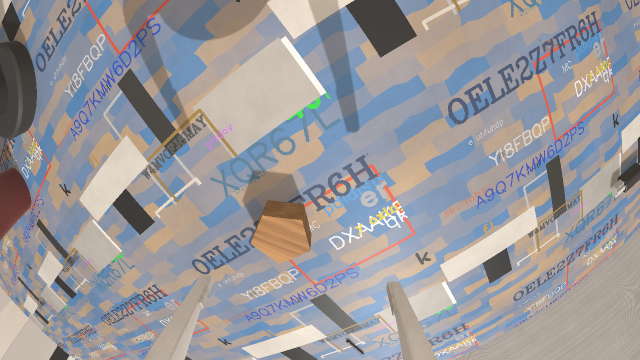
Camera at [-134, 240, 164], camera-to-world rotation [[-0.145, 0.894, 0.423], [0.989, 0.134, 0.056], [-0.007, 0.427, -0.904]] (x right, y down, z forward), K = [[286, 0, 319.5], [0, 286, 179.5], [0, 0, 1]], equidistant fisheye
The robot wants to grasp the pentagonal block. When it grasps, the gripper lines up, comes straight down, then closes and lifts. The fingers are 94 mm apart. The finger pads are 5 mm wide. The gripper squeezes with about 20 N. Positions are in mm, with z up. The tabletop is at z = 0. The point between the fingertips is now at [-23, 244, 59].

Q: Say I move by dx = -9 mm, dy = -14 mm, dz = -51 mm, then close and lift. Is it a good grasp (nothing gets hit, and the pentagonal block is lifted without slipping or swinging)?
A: Yes

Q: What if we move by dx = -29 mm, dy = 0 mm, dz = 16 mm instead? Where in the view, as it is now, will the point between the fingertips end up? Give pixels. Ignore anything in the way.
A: [302, 265]

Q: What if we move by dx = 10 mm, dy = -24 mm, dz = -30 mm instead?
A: [262, 255]
